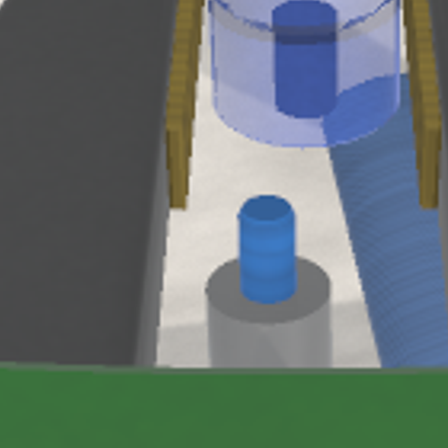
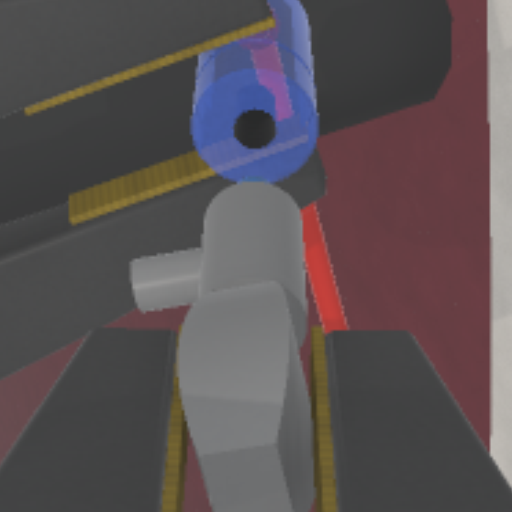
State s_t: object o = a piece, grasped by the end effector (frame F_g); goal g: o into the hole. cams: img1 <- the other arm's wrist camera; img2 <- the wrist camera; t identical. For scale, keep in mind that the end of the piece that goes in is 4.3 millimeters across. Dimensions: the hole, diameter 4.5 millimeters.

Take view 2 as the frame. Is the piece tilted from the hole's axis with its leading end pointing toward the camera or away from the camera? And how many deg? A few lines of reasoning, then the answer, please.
If it were straight, the piece would be seen about 26° from end-on
It's seen about 26° from end-on
Its tail end leans 26 - 26 = 0°
Answer: 0°
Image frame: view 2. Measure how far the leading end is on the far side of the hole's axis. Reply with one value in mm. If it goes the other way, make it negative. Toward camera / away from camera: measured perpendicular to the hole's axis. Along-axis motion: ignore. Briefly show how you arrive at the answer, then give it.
View 2: leading end at [253, 191], hole at [254, 129]
View 1: leading end at [266, 207], hole at [306, 103]
Let g be the gap along the axis, d the offset away from view 2's camera, and s the offset to the right in view 2
s ≈ 0.0 mm
In view 2 it looks 6.3 mm out along the axis: 0.4 g + 0.92 d = 6.3
In view 1 it looks 7.7 mm out along the axis: 0.87 g + 0.15 d - 0.47 s = 7.7
Solving: g = 8.3 mm, d = 3.2 mm
Answer: 3.2
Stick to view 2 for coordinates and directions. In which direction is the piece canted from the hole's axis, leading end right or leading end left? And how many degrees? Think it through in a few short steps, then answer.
Leading end at [253, 191]
30 mm back along its center line: [251, 353]
If it were straight, that would be at [252, 350]
The difference has a component of 1.2 px left
At about 12.16 px/mm, that's 1.2 / 12.16 = 0.1 mm
Its tail end leans asin(0.1 / 30) = 0° that way
Answer: 0°
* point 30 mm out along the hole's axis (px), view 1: [313, 420]
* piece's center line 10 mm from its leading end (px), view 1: [269, 315]
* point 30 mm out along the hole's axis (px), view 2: [253, 267]
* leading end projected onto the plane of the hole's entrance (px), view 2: [254, 157]
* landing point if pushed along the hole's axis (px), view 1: [263, 111]
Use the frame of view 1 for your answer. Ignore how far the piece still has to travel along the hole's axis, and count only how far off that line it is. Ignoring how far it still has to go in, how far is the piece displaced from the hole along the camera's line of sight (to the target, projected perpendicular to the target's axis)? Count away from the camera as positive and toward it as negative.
-1.0 mm
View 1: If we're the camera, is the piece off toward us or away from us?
toward us
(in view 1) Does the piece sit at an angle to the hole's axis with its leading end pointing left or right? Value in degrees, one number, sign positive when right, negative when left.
0
